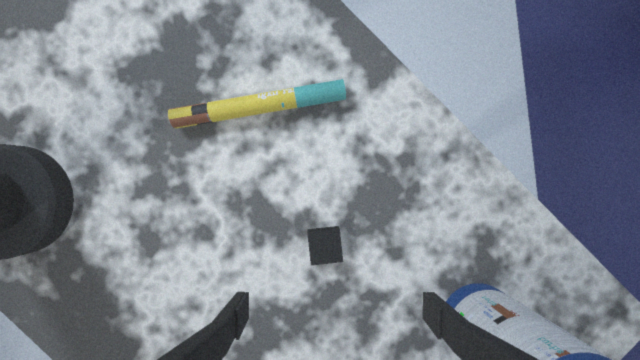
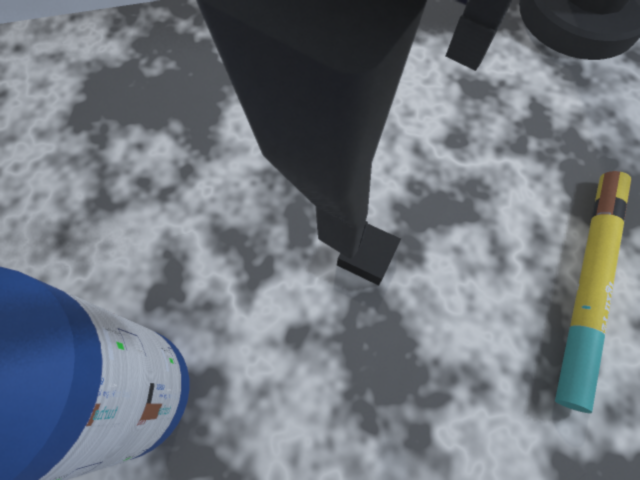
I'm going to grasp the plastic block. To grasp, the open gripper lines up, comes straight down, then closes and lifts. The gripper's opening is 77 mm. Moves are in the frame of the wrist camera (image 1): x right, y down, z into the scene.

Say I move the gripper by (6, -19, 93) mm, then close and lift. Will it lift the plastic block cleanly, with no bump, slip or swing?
No

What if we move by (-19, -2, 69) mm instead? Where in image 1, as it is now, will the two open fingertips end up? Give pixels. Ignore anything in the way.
(245, 258) and (359, 258)

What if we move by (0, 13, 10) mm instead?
(254, 323) and (415, 323)
